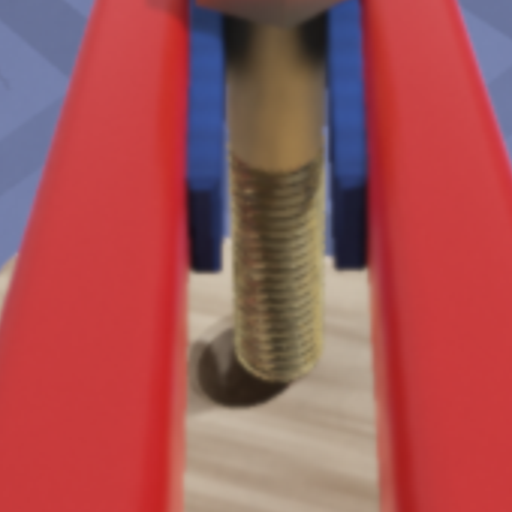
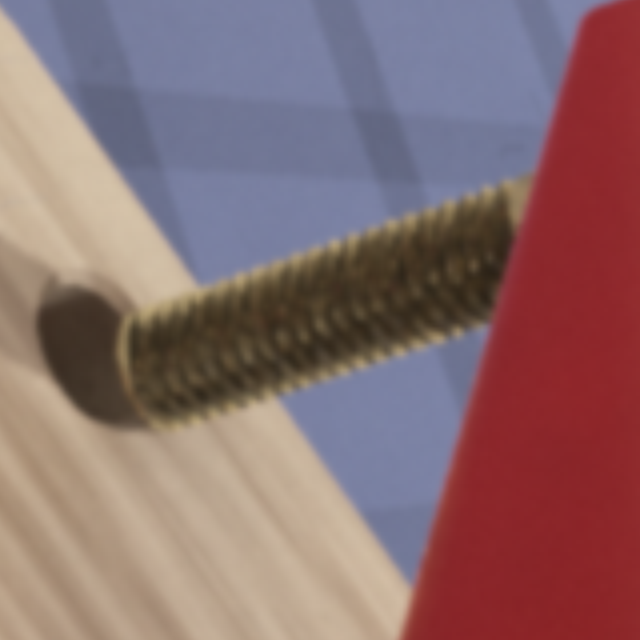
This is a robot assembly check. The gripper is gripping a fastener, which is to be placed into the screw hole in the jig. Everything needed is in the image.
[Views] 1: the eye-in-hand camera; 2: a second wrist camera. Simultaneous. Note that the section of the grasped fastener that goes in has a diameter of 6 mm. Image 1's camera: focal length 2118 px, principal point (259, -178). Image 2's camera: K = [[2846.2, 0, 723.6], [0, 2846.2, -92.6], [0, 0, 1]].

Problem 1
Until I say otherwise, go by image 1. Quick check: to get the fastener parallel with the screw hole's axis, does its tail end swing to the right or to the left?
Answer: Left
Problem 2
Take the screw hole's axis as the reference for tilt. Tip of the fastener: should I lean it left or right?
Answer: Right.
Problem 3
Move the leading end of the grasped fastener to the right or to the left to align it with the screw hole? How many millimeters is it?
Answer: Left, 2 mm
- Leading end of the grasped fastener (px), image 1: (279, 347)
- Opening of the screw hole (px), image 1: (245, 359)
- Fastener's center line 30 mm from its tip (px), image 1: (274, 13)
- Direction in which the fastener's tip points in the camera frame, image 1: [0.01, 0.79, 0.61]
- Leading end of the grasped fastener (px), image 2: (150, 372)
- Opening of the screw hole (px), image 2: (101, 349)
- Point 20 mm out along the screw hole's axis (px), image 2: (441, 157)
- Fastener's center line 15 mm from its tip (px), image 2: (441, 272)
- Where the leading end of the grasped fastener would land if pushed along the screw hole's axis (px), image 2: (139, 378)
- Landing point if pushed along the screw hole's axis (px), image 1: (281, 353)
